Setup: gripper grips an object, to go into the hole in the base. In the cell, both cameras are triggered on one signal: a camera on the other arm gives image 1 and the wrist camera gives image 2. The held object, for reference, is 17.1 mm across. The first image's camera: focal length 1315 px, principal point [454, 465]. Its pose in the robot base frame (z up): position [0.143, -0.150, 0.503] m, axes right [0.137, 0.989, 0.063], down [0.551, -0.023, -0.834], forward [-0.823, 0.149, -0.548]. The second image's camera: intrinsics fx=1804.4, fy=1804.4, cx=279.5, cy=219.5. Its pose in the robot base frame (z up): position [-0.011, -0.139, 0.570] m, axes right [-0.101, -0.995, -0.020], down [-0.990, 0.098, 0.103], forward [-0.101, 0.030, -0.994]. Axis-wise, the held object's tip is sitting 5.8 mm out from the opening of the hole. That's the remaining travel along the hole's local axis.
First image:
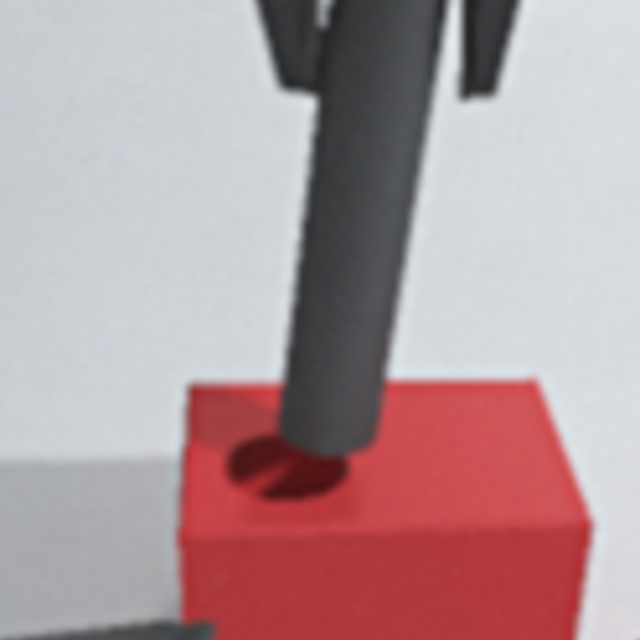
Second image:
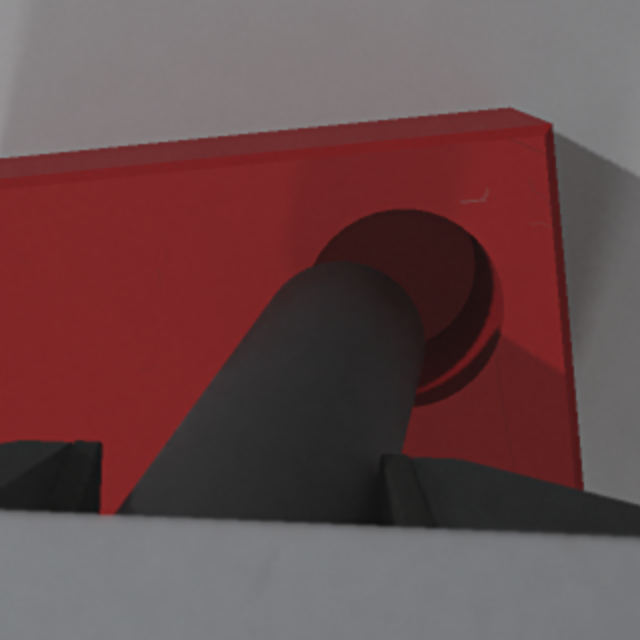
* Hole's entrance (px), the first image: [286, 465]
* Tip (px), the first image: [327, 429]
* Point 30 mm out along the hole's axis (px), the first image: [285, 303]
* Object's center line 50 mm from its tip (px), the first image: [369, 137]
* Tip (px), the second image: [342, 343]
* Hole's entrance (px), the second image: [403, 308]
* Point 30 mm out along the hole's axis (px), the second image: [419, 360]
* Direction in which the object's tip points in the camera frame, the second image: [0.13, -0.14, 0.98]
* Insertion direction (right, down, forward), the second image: [0.02, -0.10, 0.99]
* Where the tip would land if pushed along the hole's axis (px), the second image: [341, 333]
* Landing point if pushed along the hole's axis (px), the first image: [327, 458]
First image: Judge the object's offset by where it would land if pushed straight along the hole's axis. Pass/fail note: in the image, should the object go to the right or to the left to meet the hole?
To the left
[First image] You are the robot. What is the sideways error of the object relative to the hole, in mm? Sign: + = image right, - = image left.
+6.7 mm
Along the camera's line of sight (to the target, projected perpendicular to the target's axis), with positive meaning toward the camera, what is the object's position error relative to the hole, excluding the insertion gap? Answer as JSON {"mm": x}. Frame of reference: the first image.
{"mm": -2.3}
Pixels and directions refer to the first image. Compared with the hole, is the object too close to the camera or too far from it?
Too far
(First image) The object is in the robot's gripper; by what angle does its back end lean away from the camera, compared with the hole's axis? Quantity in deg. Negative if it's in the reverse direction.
2
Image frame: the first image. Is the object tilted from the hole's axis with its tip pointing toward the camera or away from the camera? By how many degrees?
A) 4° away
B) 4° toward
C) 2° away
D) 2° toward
D
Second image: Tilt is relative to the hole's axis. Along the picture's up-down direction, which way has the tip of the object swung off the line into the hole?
Upward
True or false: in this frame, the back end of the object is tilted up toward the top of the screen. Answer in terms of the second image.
False
